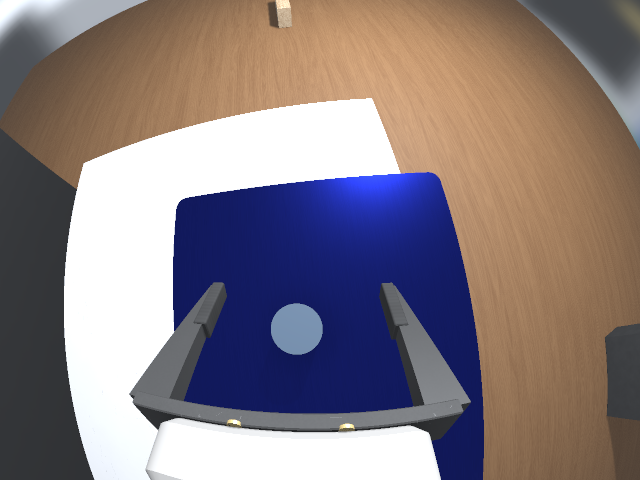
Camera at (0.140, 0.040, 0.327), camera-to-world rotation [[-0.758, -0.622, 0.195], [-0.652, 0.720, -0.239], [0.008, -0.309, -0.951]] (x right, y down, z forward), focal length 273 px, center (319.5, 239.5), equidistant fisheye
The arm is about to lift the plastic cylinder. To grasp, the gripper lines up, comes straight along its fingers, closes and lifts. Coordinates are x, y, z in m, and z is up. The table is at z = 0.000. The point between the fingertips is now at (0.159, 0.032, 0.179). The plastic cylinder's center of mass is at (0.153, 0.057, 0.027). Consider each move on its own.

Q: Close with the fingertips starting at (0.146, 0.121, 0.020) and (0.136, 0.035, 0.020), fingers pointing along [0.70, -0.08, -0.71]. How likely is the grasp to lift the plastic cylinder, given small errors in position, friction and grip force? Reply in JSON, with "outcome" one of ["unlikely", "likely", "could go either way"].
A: {"outcome": "unlikely"}

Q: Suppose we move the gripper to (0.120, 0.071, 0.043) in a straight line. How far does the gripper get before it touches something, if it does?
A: All the way

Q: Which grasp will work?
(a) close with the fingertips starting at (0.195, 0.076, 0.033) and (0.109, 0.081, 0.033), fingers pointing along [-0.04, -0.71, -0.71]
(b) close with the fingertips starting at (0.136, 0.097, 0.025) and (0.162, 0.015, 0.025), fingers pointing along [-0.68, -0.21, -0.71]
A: (b)

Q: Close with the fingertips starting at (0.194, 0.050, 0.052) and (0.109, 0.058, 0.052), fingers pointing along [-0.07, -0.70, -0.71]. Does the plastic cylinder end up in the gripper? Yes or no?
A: Yes

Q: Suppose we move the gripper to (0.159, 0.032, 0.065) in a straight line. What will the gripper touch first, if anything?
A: Nothing

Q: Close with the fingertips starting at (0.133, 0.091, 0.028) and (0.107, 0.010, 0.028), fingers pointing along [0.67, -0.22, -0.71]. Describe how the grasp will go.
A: The fingers miss it, and close on air.
